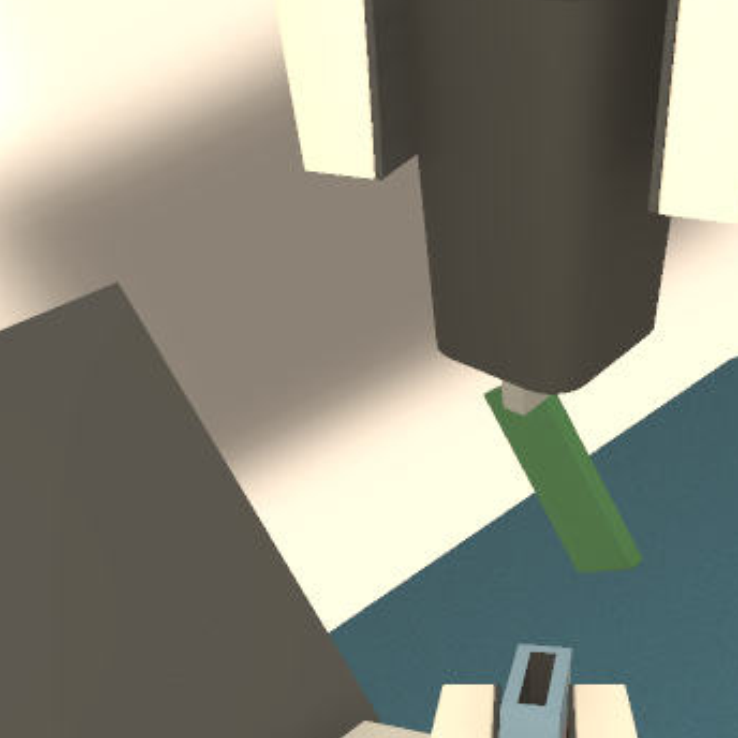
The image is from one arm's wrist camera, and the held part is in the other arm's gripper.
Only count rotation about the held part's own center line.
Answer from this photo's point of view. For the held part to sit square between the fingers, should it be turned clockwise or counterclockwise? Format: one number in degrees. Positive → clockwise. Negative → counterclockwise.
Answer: -19
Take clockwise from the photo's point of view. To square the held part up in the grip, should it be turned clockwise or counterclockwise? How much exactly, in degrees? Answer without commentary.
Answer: Counterclockwise, 19°
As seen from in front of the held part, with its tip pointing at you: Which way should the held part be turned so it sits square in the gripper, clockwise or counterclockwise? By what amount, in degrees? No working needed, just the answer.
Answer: Clockwise, 19°
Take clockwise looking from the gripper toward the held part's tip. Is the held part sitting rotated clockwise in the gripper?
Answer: Yes
